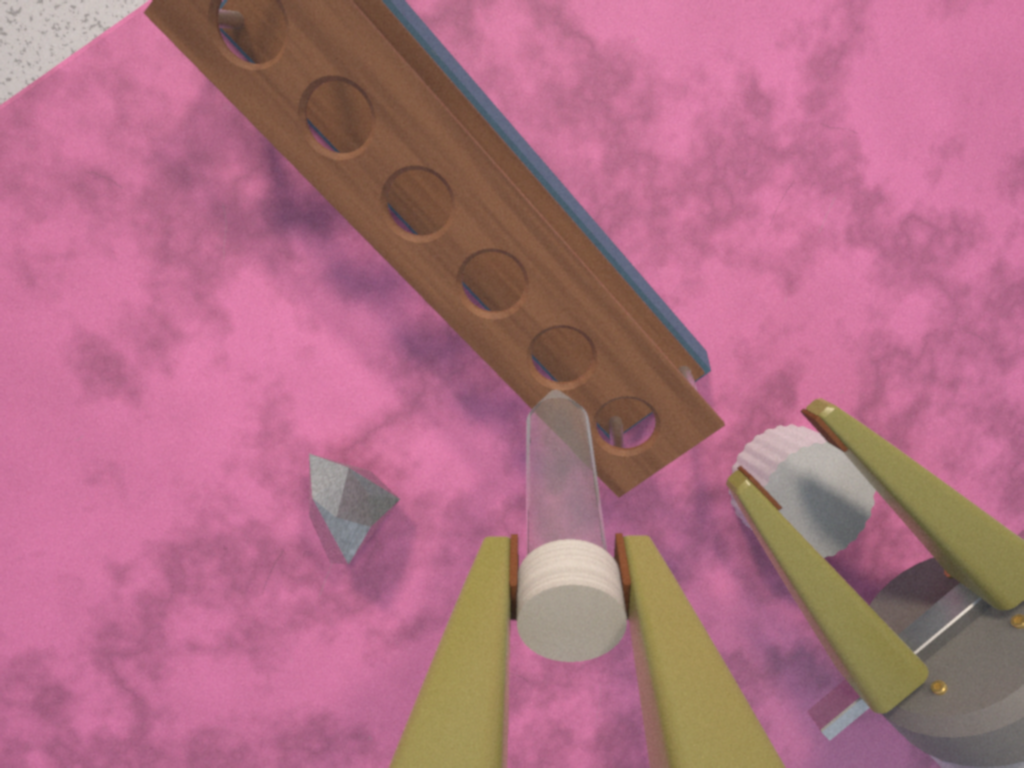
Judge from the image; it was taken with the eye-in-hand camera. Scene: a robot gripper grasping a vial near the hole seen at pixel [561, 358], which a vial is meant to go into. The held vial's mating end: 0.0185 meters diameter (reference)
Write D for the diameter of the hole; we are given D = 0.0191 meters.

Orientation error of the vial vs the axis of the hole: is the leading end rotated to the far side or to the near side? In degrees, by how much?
4 degrees to the near side
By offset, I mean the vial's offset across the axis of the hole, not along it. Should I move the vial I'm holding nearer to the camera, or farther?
I should move it nearer.
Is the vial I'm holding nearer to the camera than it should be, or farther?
It's farther than it should be.
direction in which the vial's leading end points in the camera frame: [0.02, -0.49, 0.87]
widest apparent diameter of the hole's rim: 61 px
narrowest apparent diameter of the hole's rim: 56 px
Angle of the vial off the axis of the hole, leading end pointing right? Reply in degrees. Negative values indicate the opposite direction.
-4
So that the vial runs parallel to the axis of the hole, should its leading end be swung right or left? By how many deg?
4 degrees right
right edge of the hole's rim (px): (592, 360)
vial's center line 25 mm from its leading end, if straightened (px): (553, 434)
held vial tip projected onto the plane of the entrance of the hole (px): (555, 390)
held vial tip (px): (555, 396)
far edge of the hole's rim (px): (560, 386)
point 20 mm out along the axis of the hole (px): (560, 385)
